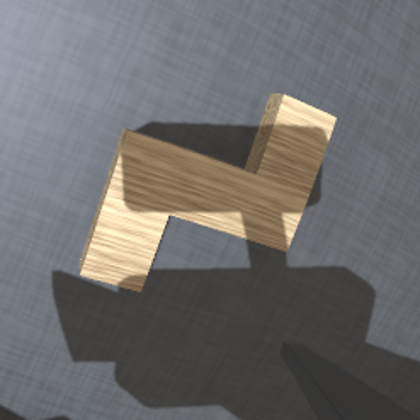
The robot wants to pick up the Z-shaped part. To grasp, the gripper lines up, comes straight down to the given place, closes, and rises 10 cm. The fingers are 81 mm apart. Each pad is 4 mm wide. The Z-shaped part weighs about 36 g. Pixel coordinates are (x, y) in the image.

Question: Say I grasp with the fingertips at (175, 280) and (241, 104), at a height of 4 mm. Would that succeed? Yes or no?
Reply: Yes
